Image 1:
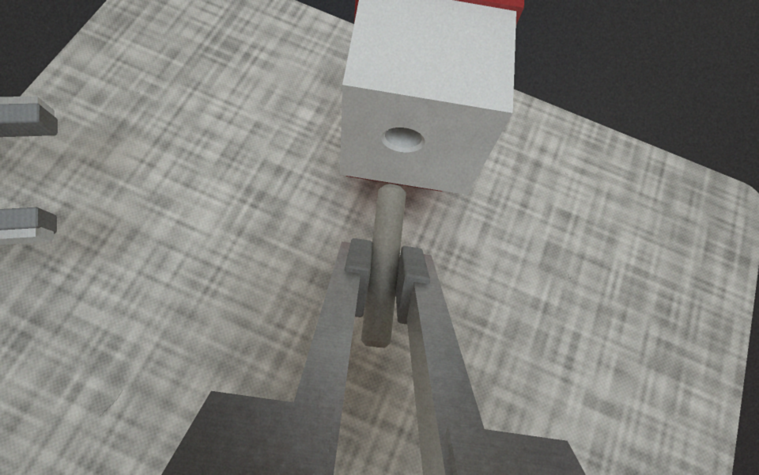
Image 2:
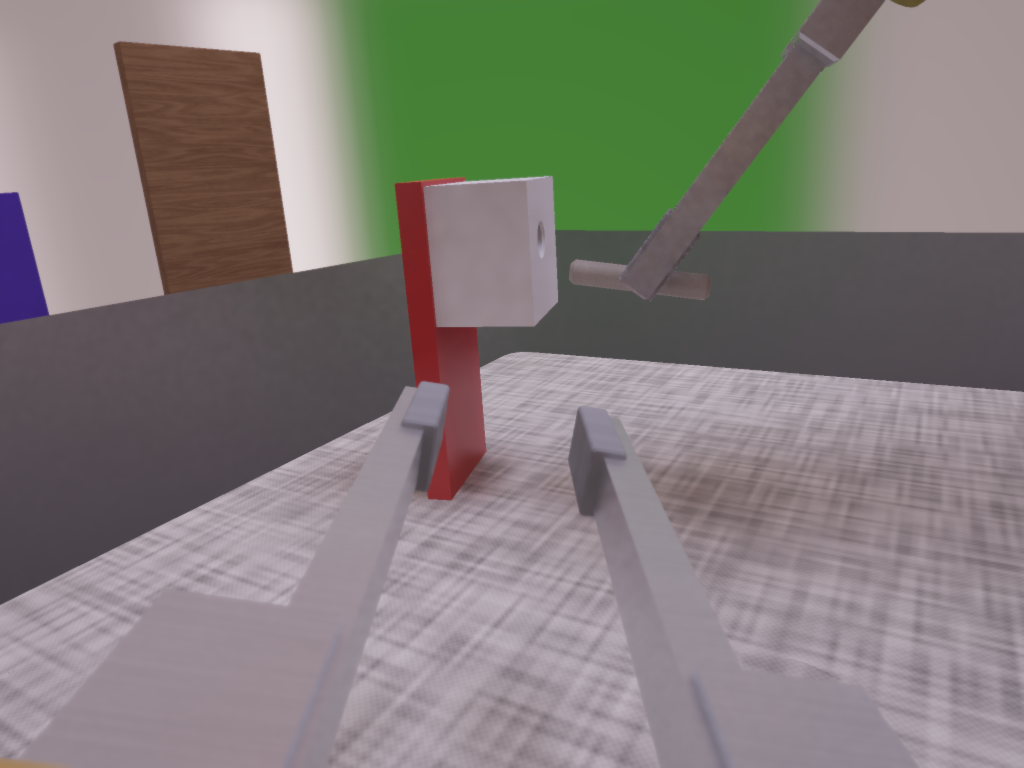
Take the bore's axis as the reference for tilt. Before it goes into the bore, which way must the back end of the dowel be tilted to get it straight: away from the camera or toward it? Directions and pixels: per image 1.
The back end must be tilted 8.8° toward the camera.
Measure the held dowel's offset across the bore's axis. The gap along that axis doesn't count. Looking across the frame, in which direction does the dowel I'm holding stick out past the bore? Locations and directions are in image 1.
To the left.
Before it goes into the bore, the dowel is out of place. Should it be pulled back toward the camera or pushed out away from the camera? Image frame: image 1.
Pulled back
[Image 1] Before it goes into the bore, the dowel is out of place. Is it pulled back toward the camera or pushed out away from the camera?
Pushed out
